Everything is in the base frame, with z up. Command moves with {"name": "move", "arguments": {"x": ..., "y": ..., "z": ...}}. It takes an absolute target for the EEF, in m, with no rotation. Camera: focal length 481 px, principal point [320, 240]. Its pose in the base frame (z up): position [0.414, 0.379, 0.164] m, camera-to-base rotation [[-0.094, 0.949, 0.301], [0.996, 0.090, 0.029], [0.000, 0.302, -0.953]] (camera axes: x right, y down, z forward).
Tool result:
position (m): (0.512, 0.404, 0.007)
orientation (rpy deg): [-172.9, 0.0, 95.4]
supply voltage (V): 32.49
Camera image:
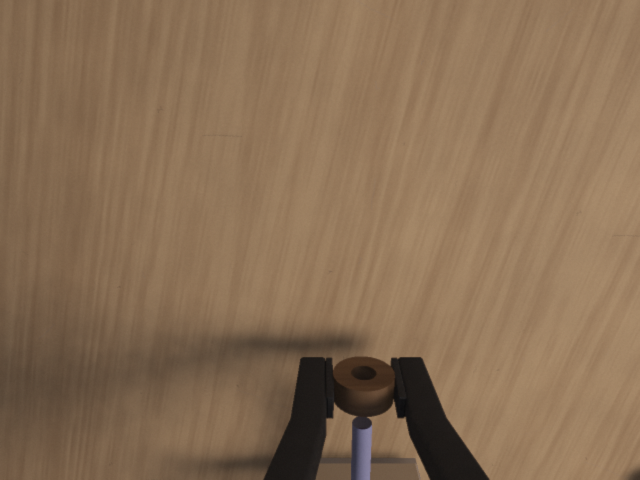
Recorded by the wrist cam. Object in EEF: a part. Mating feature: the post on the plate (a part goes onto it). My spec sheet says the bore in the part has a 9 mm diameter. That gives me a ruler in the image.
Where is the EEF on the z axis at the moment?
0.007 m

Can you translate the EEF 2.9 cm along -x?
{"name": "move", "arguments": {"x": 0.483, "y": 0.404, "z": 0.007}}
